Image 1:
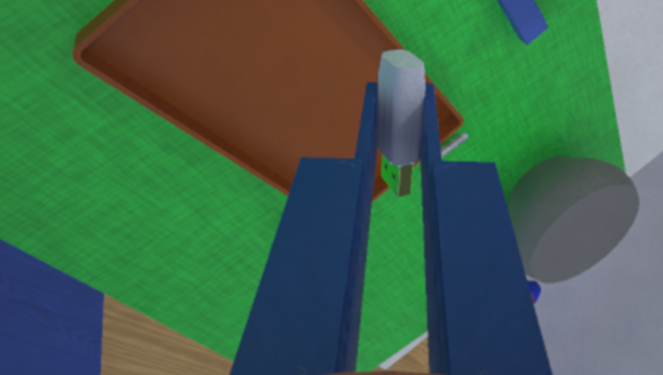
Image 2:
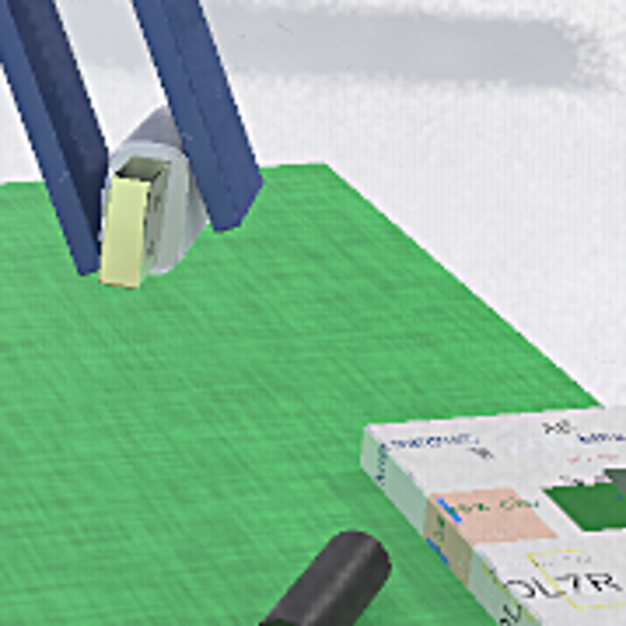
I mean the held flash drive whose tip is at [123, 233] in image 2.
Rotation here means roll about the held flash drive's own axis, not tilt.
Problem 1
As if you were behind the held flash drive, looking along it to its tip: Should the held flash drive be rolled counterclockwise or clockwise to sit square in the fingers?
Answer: clockwise
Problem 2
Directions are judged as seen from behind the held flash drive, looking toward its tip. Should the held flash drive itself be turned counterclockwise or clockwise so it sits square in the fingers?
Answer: clockwise
